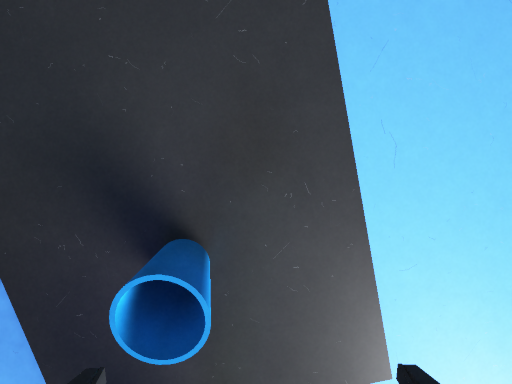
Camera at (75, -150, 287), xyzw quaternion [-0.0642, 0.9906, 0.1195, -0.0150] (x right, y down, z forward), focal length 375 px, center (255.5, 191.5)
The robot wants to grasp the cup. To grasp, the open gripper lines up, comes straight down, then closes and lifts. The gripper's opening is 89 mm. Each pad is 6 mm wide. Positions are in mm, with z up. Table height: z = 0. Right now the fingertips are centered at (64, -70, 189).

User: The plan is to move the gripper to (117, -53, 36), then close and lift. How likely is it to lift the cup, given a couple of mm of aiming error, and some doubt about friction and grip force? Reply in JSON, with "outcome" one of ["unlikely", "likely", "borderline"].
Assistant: {"outcome": "unlikely"}

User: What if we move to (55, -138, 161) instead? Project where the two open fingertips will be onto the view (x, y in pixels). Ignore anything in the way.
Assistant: (171, 146) and (435, 145)

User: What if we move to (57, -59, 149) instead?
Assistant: (158, 329) and (371, 327)
